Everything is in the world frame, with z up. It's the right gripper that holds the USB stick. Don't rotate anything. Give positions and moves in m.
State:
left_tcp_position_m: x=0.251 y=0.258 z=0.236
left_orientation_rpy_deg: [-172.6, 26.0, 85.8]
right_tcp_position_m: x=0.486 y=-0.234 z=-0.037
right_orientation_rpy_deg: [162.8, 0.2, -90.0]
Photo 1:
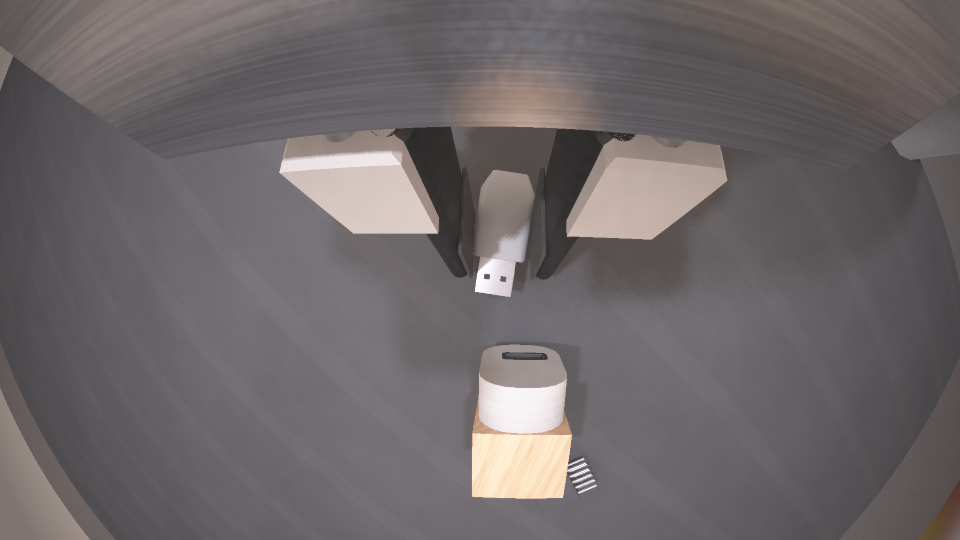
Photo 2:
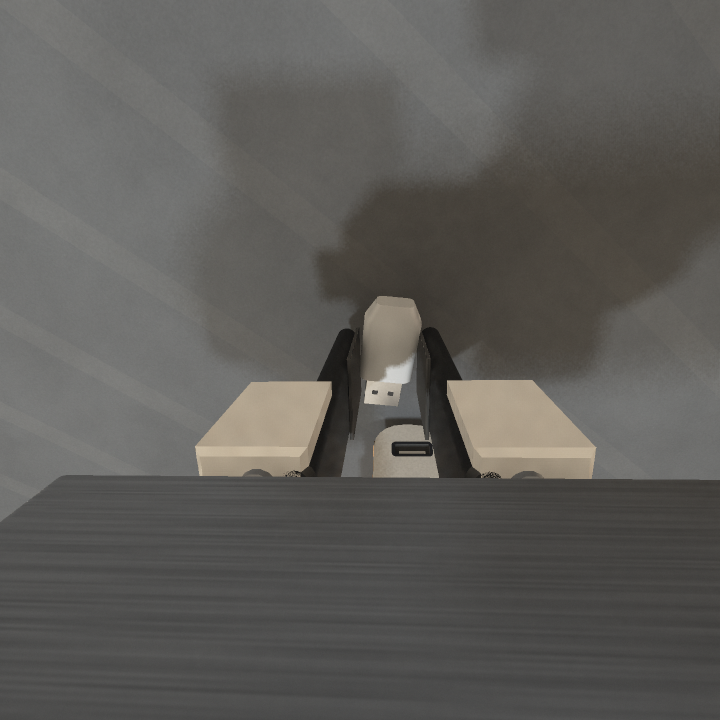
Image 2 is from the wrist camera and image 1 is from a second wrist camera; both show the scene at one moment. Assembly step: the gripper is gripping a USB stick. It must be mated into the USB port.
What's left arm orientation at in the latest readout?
[-172.6, 26.0, 85.8]
